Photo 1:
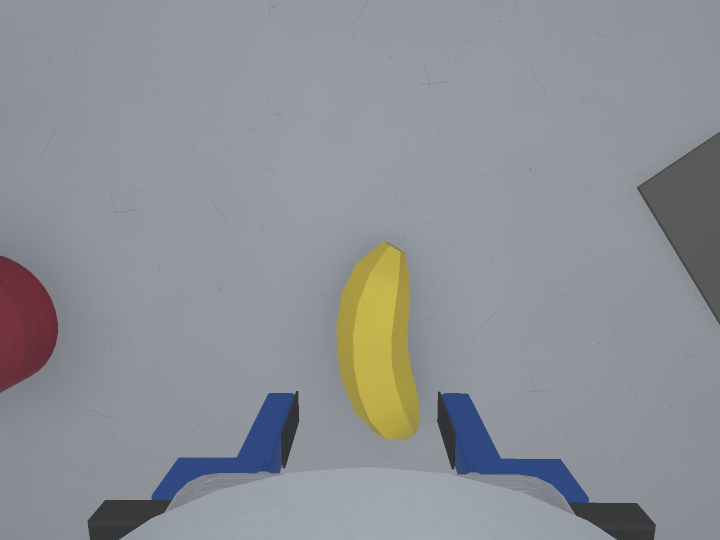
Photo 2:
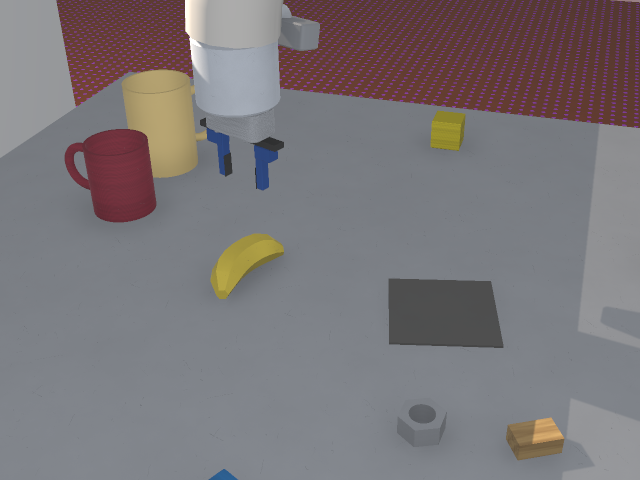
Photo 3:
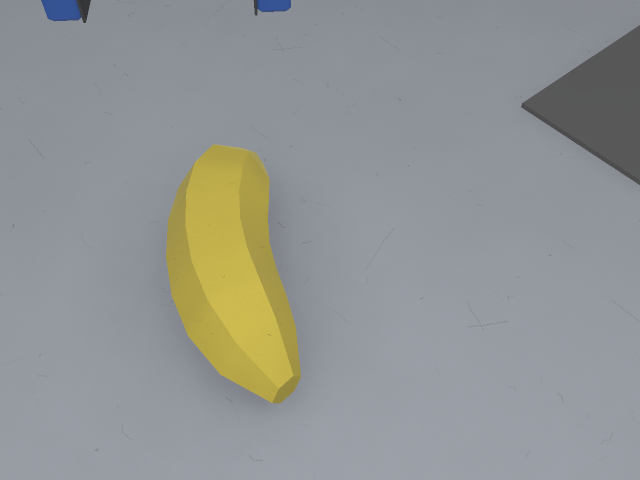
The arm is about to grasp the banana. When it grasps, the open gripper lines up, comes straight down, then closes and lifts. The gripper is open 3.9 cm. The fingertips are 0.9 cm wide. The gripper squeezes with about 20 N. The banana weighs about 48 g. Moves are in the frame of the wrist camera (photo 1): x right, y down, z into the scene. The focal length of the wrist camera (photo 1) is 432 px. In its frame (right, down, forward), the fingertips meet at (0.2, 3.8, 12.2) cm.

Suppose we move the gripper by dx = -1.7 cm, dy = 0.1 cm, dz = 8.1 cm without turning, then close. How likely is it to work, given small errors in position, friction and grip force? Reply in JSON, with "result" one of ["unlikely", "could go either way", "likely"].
{"result": "unlikely"}
